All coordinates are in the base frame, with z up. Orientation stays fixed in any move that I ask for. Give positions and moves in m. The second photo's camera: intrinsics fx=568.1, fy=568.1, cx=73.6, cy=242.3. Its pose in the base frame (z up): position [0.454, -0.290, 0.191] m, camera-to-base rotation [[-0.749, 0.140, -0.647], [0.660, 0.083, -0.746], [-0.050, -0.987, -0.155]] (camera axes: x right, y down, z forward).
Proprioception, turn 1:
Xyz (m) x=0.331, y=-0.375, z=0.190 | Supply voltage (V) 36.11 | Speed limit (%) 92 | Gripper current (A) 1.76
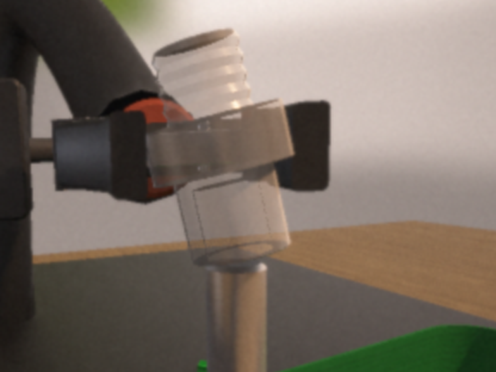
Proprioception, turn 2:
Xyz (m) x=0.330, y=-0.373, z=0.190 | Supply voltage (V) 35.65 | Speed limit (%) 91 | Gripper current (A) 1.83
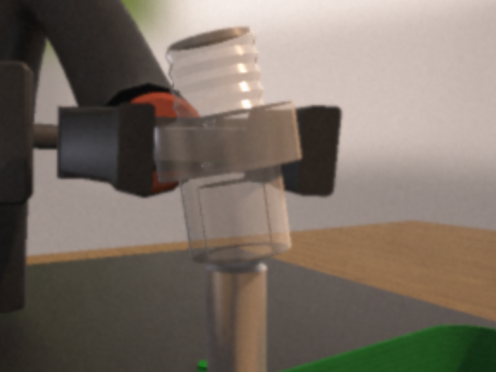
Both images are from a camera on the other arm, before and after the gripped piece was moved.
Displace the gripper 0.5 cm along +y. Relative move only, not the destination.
x=0.000, y=0.005, z=0.000
